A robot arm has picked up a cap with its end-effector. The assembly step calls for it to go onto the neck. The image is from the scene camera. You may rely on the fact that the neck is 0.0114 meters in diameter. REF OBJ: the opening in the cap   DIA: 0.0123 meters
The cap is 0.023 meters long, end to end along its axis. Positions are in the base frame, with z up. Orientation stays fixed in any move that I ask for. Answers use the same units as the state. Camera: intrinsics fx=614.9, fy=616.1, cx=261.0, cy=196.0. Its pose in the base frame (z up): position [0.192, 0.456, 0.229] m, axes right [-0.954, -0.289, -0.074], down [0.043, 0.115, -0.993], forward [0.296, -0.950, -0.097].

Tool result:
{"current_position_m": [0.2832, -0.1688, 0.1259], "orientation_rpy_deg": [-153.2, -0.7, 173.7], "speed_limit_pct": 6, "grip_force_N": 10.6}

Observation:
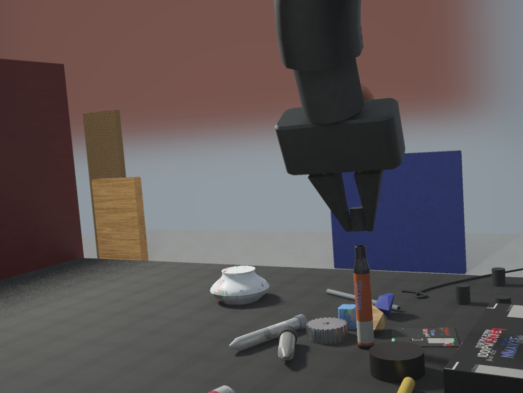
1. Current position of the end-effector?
[0.2832, -0.1688, 0.1259]

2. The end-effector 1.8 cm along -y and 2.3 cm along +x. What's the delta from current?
[0.0230, -0.0180, 0.0000]
